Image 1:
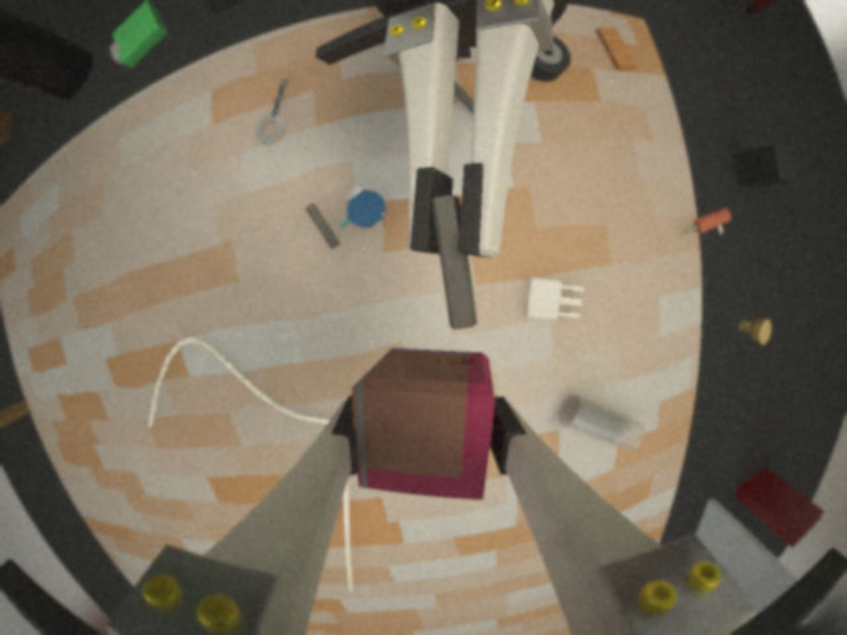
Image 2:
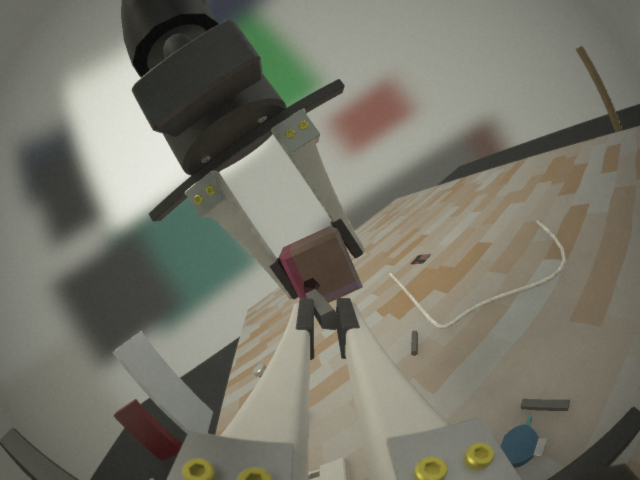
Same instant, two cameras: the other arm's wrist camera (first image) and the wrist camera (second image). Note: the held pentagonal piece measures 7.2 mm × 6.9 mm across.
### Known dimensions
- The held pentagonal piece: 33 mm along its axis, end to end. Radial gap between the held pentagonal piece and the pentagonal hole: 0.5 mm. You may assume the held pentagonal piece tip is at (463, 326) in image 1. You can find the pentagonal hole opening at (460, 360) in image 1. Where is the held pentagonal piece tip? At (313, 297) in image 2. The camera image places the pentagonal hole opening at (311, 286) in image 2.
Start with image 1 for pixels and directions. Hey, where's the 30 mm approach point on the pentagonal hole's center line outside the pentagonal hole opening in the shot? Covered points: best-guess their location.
(465, 240)

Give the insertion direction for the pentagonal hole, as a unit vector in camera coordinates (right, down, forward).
[-0.02, 0.99, 0.15]

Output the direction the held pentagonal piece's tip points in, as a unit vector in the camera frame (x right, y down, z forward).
[0.15, 0.97, 0.18]

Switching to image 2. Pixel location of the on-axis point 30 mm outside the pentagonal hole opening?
(313, 312)

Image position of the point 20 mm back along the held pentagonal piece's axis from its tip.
(322, 309)

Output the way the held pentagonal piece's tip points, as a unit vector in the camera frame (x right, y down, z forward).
[-0.19, -0.02, 0.98]

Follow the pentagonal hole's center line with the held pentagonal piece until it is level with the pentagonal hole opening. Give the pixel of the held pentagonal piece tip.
(312, 290)

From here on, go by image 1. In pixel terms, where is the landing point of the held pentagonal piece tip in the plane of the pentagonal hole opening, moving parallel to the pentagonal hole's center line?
(462, 358)

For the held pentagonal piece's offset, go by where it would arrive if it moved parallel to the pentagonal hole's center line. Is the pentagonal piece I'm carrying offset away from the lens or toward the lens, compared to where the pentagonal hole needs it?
It's offset away from the lens.

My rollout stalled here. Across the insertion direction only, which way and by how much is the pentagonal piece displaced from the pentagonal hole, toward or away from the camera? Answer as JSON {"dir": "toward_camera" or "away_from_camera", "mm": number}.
{"dir": "away_from_camera", "mm": 2.4}

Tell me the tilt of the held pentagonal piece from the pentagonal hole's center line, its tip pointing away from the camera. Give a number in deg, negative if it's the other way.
3

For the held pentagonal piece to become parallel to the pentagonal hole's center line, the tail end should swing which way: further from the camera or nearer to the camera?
Further

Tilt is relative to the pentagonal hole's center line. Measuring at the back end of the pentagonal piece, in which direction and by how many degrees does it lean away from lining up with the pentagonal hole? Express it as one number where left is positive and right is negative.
+10°

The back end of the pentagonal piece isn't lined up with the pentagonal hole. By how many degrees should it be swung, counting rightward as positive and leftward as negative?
+10°

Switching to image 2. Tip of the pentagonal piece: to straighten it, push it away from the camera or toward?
Toward
